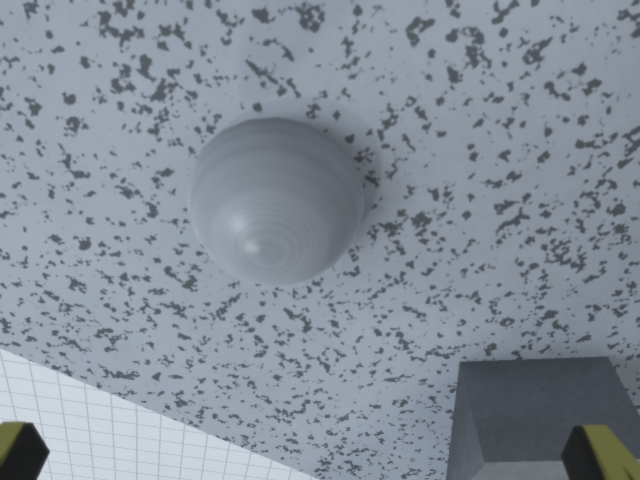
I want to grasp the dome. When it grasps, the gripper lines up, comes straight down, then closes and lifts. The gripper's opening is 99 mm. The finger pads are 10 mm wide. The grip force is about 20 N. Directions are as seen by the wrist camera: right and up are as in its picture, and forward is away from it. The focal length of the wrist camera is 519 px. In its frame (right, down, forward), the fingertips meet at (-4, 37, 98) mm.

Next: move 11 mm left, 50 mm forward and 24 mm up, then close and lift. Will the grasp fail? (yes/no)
yes

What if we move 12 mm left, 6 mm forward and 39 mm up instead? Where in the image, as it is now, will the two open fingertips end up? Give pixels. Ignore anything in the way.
(2, 233) and (491, 230)

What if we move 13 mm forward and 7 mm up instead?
(74, 381) and (536, 383)

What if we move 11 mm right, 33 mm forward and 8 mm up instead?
(156, 354) and (547, 355)

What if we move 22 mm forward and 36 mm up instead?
(93, 245) and (519, 243)
